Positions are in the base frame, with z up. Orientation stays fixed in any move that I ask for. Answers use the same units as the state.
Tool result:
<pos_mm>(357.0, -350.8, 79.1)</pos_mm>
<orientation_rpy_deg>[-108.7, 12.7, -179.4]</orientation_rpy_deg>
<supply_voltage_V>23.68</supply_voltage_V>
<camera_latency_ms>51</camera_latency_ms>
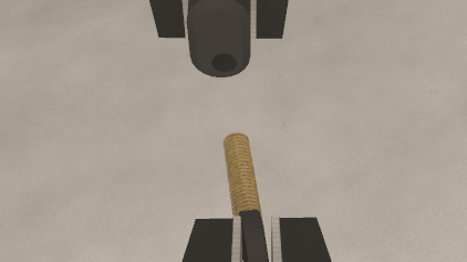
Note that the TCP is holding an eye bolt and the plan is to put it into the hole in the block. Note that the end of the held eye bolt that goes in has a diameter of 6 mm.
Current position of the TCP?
(357.0, -350.8, 79.1)
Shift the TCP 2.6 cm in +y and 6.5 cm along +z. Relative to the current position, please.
(0.0, 26.0, 65.0)
